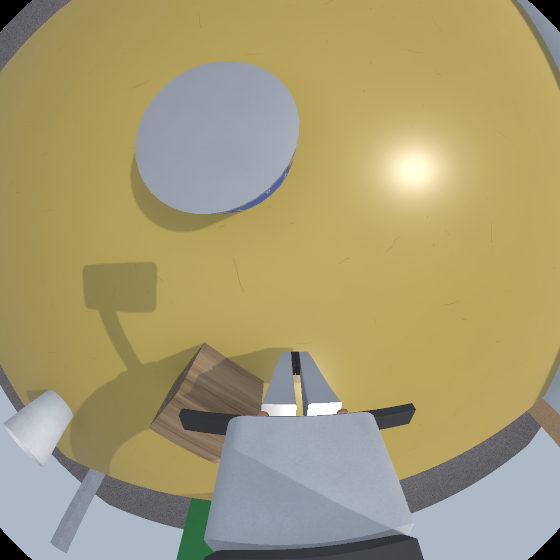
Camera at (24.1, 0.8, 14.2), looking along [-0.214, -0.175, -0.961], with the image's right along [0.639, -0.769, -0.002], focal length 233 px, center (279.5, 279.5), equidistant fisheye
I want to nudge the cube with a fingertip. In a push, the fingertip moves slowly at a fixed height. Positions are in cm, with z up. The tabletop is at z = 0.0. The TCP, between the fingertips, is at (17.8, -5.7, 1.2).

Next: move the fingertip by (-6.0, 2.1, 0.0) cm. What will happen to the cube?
It slides along with almost no turn.

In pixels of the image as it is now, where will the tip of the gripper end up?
(220, 389)

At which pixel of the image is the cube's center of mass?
(208, 405)

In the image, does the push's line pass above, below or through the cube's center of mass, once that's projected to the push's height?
Through it

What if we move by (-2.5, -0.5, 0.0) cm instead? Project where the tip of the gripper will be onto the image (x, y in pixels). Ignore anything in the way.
(276, 381)

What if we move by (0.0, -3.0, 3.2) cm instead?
(334, 408)
